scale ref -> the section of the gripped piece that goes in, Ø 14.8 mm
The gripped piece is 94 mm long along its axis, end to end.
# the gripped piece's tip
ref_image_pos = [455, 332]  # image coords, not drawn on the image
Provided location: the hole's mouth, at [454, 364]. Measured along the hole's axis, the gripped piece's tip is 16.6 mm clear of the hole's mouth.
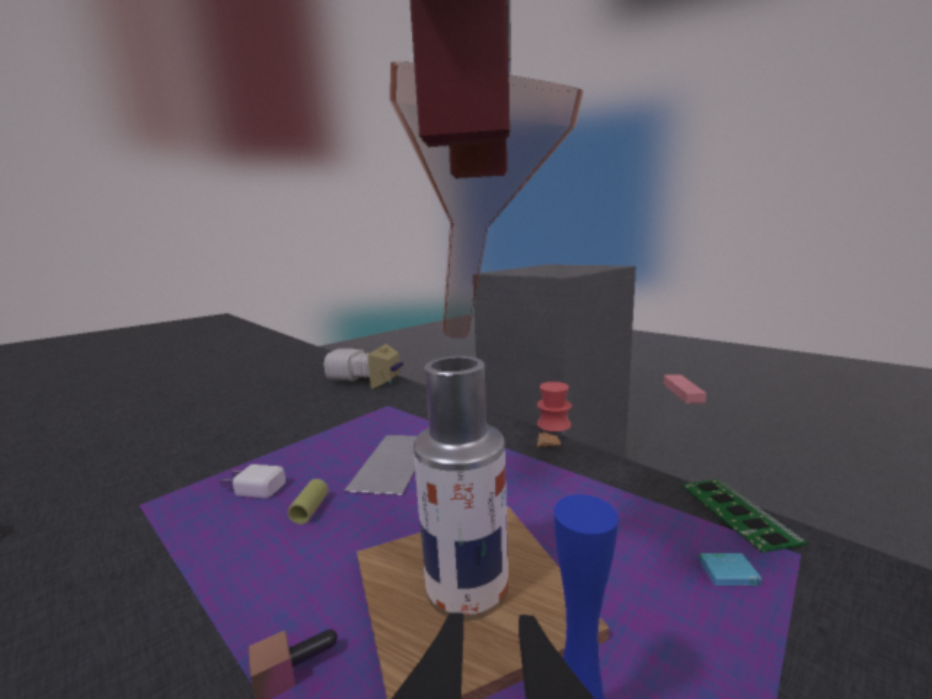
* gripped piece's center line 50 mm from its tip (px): [470, 215]
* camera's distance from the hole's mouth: 19.4 cm
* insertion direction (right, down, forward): [0.05, 0.97, 0.26]
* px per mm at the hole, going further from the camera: 0.6
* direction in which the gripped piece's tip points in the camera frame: [-0.12, 0.85, 0.51]
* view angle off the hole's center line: 73 deg
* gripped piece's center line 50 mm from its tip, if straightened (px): [448, 211]
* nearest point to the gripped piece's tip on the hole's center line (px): [452, 329]
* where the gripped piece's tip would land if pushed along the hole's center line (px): [457, 368]
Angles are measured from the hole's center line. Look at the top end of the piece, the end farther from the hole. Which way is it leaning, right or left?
Right
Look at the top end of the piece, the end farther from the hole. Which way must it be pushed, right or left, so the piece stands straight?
Left
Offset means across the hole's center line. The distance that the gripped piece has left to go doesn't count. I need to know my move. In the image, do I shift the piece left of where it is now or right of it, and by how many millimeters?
Left of it, 1.3 mm
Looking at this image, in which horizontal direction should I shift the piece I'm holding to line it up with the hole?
To the left.
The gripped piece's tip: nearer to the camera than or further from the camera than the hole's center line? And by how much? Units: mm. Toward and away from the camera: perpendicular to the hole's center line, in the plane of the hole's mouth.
Hard to tell from this view: probably between 10.0 mm nearer and 0.0 mm. A closer look or another angle would help.
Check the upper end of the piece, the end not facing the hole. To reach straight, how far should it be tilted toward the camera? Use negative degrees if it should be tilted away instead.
-16°
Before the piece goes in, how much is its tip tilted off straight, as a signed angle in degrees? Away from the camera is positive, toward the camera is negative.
+16°
